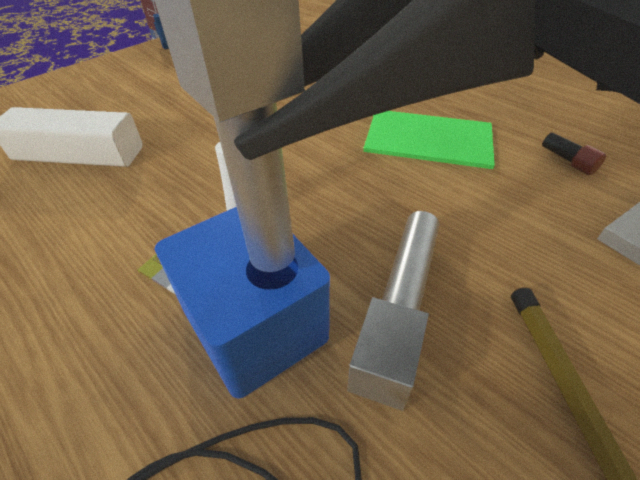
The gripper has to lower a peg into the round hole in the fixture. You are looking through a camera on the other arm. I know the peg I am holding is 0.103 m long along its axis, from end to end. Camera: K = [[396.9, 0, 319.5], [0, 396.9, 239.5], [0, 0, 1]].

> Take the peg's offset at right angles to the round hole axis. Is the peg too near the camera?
No

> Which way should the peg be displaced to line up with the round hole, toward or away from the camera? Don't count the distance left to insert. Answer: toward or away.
toward

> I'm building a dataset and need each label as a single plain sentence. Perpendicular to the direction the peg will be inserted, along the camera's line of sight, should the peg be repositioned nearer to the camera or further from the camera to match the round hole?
It should be repositioned nearer to the camera.

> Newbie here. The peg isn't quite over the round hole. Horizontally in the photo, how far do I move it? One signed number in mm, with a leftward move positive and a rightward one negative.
+1.0 mm

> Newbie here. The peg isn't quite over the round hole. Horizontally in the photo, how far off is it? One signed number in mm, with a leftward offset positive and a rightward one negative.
-1.0 mm

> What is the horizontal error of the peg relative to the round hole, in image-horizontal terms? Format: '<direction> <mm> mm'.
right 1.0 mm
